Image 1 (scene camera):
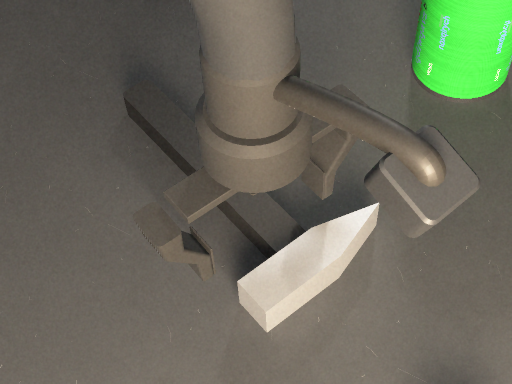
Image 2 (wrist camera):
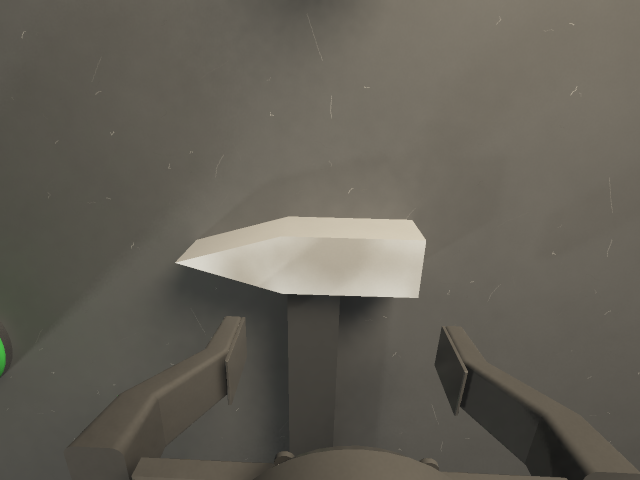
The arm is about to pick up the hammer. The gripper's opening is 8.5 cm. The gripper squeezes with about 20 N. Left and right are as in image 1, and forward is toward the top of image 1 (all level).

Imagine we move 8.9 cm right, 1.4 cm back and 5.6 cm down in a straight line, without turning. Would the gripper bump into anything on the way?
Yes
